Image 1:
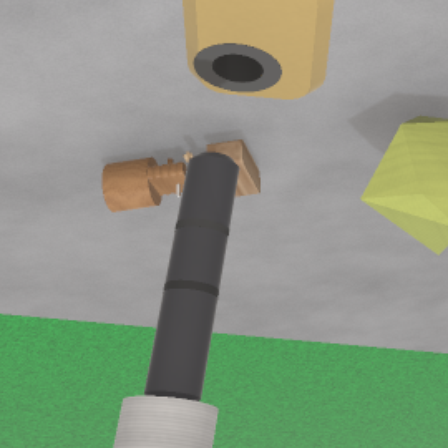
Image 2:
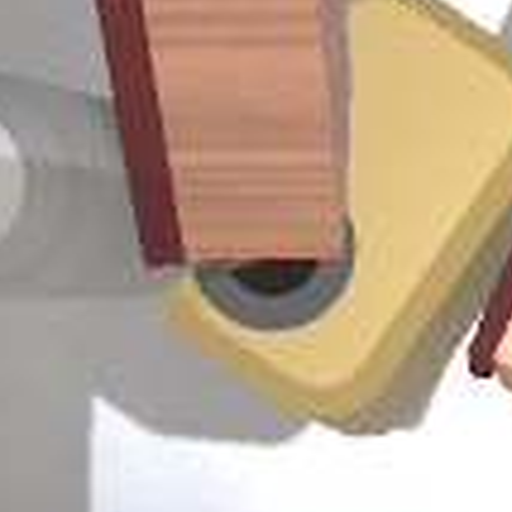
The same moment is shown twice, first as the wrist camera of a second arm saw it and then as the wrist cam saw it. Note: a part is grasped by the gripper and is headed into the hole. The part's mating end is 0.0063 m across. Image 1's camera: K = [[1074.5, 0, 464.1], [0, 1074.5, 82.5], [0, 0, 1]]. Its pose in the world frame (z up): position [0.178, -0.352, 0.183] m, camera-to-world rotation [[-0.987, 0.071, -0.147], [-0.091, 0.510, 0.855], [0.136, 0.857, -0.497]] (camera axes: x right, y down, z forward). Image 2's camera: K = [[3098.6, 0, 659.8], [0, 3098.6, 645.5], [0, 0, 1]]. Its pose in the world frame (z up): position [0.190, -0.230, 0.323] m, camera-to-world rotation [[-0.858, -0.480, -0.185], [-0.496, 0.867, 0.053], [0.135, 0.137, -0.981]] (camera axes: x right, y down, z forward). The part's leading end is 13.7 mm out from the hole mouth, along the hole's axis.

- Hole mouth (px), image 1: (237, 68)
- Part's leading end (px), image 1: (215, 158)
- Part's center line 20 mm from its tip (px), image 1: (186, 317)
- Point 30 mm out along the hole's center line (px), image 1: (207, 281)
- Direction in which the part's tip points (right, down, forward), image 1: [0.06, -0.89, 0.45]
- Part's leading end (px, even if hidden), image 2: (235, 217)
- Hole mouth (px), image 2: (271, 247)
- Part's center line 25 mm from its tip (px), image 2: (143, 205)
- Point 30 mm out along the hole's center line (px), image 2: (222, 198)
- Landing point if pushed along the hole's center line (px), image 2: (256, 238)
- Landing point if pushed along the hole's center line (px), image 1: (228, 67)

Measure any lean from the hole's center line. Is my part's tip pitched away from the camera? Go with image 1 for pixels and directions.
No.

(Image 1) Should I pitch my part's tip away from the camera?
Yes.

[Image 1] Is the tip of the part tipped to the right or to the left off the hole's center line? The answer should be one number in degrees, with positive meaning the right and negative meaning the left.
1.5

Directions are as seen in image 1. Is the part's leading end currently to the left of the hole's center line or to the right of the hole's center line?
Left

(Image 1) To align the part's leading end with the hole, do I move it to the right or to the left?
Right

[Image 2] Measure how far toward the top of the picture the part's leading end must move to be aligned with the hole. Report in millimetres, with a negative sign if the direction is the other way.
-0.6

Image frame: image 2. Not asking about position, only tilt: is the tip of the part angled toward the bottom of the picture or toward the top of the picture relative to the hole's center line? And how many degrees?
Up, 4.5 deg

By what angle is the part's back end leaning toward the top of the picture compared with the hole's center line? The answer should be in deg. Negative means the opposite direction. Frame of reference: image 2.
-4.5
